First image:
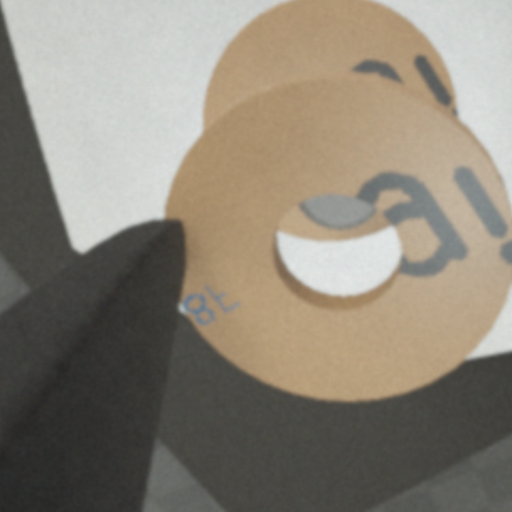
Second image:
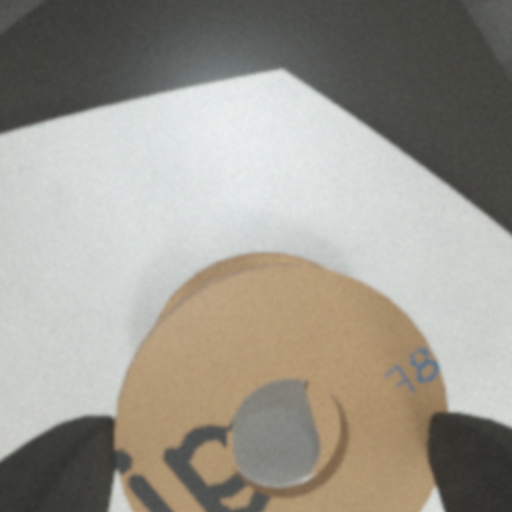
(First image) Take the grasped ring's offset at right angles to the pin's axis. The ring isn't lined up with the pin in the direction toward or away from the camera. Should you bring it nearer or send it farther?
Nearer

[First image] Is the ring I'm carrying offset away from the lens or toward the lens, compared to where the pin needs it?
It's offset away from the lens.

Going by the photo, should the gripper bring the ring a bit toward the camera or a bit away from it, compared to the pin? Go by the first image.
A bit toward the camera, 5.4 mm.

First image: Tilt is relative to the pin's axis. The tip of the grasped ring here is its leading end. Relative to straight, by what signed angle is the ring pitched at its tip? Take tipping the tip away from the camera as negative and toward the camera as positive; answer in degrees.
+3°

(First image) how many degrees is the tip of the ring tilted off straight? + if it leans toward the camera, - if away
+3°

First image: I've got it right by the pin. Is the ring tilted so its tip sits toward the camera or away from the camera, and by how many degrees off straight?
Tip toward the camera, 3°

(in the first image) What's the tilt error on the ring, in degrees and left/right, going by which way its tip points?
9° right

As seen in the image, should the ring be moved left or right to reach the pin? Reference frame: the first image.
Right

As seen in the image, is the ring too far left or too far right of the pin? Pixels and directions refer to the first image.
Too far left

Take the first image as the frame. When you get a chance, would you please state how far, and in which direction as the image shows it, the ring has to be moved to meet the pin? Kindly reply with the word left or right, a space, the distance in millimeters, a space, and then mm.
right 1.0 mm
